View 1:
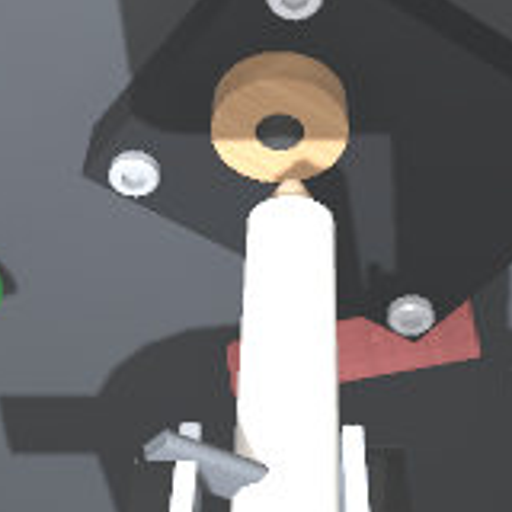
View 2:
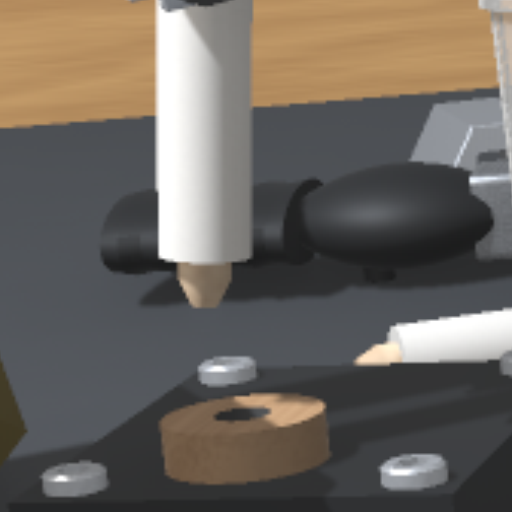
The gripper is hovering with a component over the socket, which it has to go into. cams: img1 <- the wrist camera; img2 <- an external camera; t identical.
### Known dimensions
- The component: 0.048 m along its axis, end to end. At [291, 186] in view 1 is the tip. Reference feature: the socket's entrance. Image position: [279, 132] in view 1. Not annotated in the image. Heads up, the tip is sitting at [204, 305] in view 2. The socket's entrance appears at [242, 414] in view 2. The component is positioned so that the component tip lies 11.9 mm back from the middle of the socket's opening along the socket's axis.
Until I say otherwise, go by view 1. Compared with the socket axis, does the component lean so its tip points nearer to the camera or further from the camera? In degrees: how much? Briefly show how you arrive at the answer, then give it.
Tip at [291, 186]
30 mm back along its center line: [287, 442]
If it were straight, that would be at [291, 422]
The difference has a component of 22.5 px further from the camera
At about 6.49 px/mm, that's 22.5 / 6.49 = 3.5 mm
Its tail end leans asin(3.5 / 30) = 7° that way, so its tip points nearer to the camera
=> 7 deg nearer
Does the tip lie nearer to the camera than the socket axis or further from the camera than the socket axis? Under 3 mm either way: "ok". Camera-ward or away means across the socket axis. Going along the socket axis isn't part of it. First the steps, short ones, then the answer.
View 1: tip at [291, 186], socket at [279, 132]
View 2: tip at [204, 305], socket at [242, 414]
Let g be the gap along the axis, d the offset away from view 1's camera, and s the offset to the right in view 1
s ≈ 1.5 mm
In view 1 it looks 6.2 mm out along the axis: 0.67 g + 0.74 d - 0.01 s = 6.2
In view 2 it looks 11.8 mm out along the axis: 0.98 g + 0.06 d + 0.21 s = 11.8
Solving: g = 11.9 mm, d = -2.3 mm
=> ok
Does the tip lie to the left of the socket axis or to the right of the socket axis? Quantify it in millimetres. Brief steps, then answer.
Tip at [291, 186], socket at [279, 132]
Gap along the axis ≈ 11.9 mm
Pushed straight in, it lands at [291, 118]
Its miss has a component of 11.9 px to the right
Scale that way ≈ 7.81 px/mm
Offset = 11.9 / 7.81 = 1.5 mm
=> 1.5 mm right
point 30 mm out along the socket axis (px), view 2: [210, 133]
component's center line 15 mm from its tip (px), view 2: [204, 163]
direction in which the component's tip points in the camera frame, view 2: [-0.03, 0.96, 0.27]
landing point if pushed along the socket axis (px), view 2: [217, 415]
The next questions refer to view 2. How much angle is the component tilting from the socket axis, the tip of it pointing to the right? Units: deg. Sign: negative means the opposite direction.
-7
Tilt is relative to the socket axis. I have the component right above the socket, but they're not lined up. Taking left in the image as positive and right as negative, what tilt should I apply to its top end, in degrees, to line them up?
7°
